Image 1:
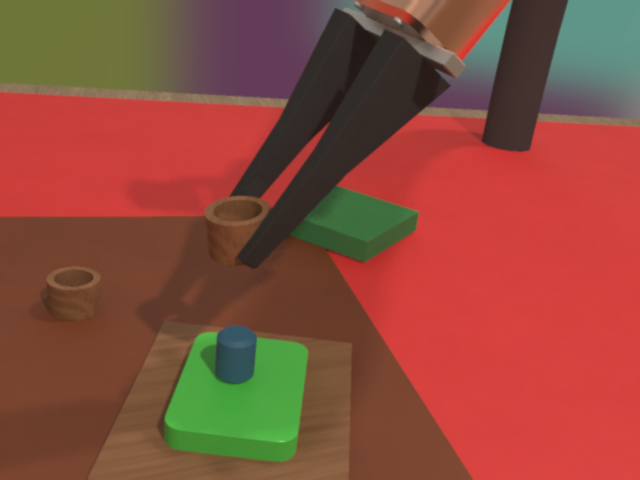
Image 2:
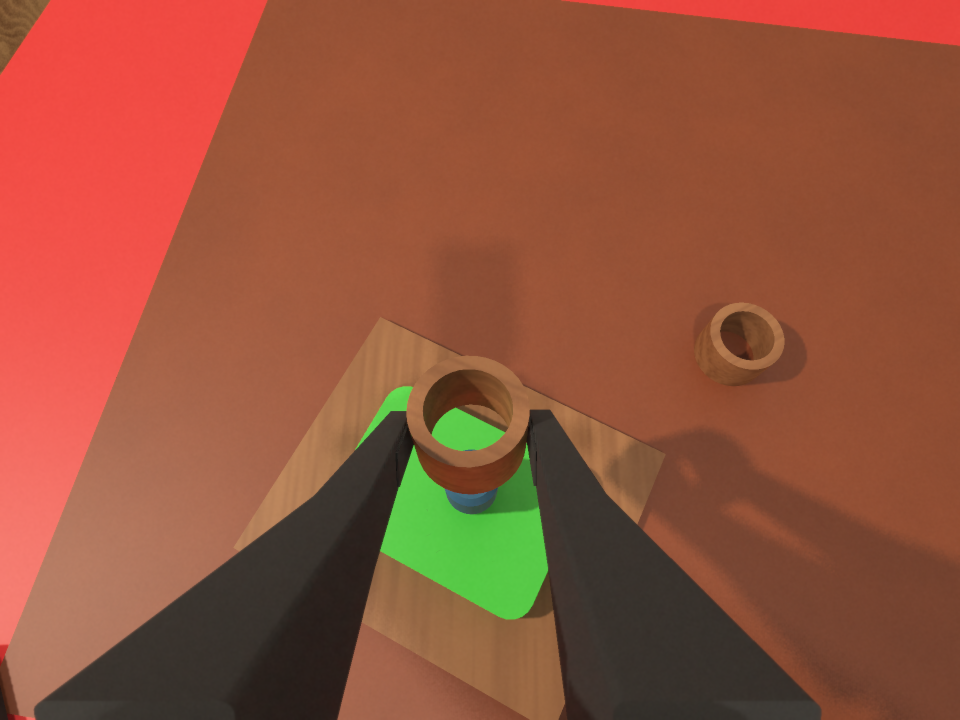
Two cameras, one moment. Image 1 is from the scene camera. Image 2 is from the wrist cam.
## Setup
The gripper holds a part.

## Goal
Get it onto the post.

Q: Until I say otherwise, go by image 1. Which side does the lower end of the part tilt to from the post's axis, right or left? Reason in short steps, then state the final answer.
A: Lower end at (241, 249)
10 mm back along its center line: (239, 229)
If it were straight, that would be at (242, 228)
The difference has a component of 3.0 px left
At about 2.38 px/mm, that's 3.0 / 2.38 = 1.3 mm
Its back end leans asin(1.3 / 10) = 7° that way, so its lower end points right
Answer: right
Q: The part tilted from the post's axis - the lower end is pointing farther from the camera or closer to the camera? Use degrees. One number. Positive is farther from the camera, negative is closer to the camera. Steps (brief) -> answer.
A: If it were straight, the part would be seen about 65° from end-on
It's seen about 61° from end-on
Its back end leans 65 - 61 = 4° closer to the camera, so its lower end points farther from the camera
Answer: +4
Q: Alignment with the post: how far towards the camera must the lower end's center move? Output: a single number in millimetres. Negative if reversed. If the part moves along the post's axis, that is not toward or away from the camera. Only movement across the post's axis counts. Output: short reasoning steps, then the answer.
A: Lower end at (241, 249), post at (237, 333)
Gap along the axis ≈ 41.5 mm
Pushed straight on, it lands at (235, 333)
Its miss has a component of 0.0 px closer to the camera
Scale that way ≈ 1.16 px/mm
Offset = 0.0 / 1.16 = 0.0 mm
Answer: 0.0
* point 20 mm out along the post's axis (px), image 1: (240, 294)
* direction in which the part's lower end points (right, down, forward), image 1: [0.02, 0.87, 0.48]
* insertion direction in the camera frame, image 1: [-0.11, 0.91, 0.40]
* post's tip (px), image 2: (471, 476)
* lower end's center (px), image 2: (470, 441)
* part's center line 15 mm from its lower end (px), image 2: (468, 415)
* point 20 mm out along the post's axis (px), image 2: (470, 462)
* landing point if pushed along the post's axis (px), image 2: (472, 473)
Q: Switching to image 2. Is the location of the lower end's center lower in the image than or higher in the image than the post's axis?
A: higher
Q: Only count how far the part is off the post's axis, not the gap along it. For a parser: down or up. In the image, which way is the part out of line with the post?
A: up
